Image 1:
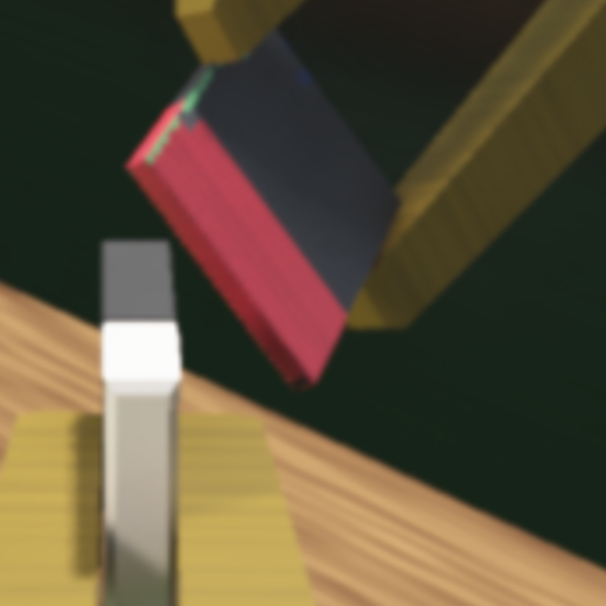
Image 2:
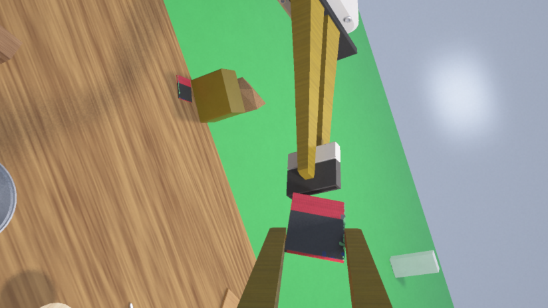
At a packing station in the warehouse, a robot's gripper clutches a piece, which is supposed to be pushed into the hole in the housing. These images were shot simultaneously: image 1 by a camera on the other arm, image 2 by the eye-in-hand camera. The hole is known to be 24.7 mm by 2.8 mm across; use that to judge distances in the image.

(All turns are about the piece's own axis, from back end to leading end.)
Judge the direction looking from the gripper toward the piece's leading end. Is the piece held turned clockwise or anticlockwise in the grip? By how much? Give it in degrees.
clockwise, 10°

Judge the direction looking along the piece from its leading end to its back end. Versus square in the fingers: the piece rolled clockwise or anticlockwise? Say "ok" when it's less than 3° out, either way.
anticlockwise
